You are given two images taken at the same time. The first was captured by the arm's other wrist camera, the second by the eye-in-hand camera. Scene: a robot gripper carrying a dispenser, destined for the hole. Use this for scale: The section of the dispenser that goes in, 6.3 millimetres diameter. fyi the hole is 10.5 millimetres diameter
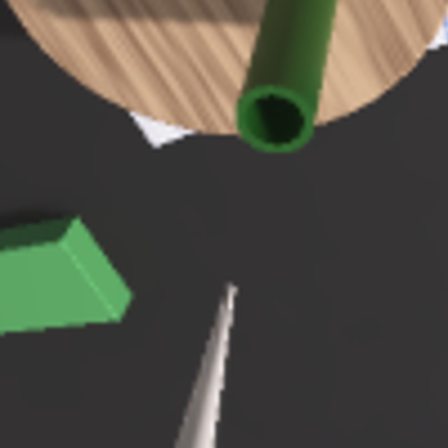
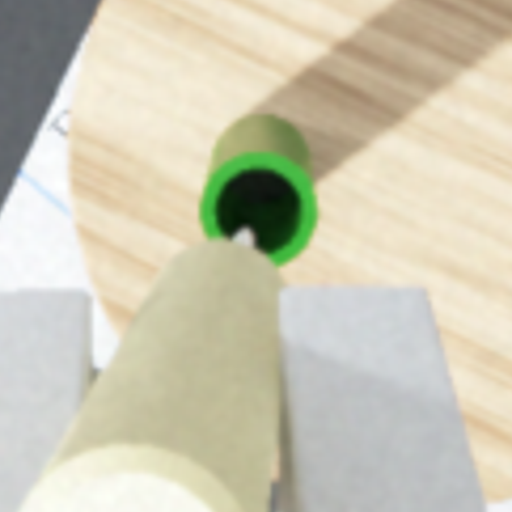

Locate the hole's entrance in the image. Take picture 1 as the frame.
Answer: (274, 120)
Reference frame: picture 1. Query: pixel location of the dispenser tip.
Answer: (230, 287)
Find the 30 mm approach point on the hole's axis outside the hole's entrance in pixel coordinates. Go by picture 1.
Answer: (248, 226)
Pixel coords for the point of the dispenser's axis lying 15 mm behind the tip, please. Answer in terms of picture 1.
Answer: (214, 359)
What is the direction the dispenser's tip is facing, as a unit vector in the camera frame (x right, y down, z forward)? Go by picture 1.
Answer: [0.21, -0.78, 0.60]
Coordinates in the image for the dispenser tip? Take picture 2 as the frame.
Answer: (244, 236)
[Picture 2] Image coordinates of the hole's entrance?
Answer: (258, 211)
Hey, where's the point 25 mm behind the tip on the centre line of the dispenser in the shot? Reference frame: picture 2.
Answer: (232, 274)
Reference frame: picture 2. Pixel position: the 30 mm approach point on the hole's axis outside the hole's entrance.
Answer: (257, 253)
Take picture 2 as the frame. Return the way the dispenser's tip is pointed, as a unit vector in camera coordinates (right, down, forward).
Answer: [0.08, 0.01, 1.00]
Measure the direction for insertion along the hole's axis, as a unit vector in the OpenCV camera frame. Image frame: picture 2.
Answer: [0.05, -0.02, 1.00]
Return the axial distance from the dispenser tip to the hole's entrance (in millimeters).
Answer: 41
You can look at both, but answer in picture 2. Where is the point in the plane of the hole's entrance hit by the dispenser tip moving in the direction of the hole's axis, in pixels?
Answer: (249, 182)
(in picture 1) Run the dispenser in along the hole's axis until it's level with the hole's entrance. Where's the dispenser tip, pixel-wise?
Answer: (267, 135)
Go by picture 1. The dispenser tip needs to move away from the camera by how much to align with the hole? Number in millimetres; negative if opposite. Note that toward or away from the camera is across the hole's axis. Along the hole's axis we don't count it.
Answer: -4
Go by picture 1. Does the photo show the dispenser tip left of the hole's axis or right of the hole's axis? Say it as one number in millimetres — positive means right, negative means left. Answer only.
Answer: 0
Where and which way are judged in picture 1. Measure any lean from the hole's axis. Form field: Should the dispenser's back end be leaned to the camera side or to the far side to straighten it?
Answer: The back end should be leaned 2° to the camera side.
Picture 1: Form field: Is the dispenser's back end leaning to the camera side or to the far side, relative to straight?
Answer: The back end leans 2° to the far side.
